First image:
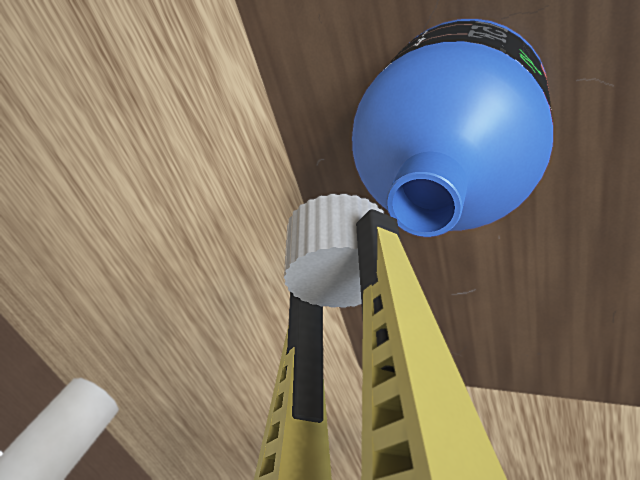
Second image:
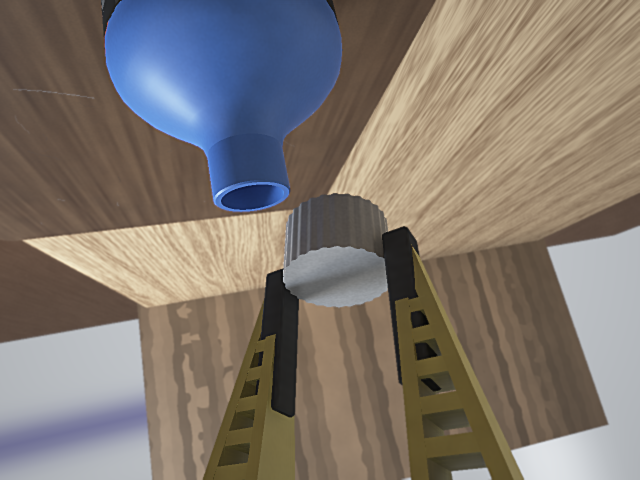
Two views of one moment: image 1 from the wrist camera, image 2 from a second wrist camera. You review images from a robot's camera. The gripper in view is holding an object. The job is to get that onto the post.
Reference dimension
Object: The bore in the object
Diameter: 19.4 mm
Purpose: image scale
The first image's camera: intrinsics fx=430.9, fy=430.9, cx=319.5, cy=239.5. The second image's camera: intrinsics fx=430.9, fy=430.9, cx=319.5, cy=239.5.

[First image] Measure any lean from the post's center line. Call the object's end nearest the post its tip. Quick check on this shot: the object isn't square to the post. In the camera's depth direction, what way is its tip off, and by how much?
Toward the camera, 9.0°
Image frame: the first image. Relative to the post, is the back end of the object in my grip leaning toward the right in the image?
Yes
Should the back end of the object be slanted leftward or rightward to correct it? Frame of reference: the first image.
It should be slanted leftward.
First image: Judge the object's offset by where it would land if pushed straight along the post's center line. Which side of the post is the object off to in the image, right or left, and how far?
Left, 16 mm
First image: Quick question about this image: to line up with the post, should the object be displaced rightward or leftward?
It should be displaced rightward.
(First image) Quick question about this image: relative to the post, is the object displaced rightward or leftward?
It's displaced leftward.
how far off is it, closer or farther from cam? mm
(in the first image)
farther, 10 mm
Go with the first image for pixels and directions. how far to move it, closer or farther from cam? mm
closer, 10 mm
